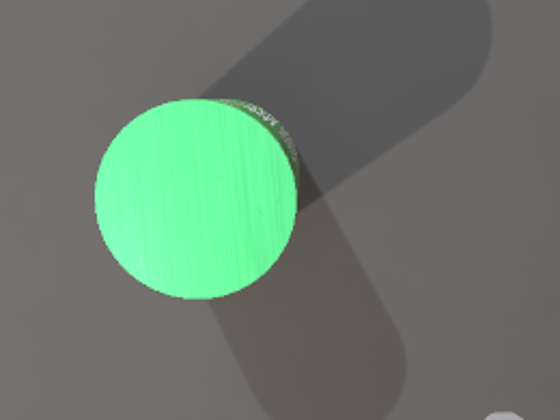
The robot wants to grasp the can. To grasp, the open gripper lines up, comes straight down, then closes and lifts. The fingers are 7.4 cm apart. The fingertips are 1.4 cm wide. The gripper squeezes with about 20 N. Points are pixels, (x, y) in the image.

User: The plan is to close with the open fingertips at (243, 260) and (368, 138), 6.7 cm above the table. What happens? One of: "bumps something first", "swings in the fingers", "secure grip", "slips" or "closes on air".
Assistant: bumps something first
